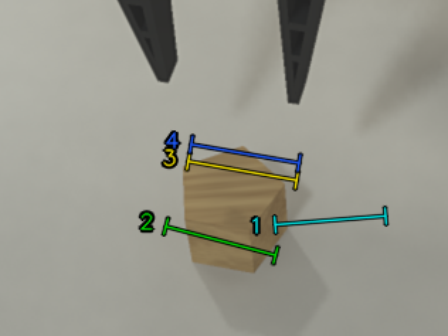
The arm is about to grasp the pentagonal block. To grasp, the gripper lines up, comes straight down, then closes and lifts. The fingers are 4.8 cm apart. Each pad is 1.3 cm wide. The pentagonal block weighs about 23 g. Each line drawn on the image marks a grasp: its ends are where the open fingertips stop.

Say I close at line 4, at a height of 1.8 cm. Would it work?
No.
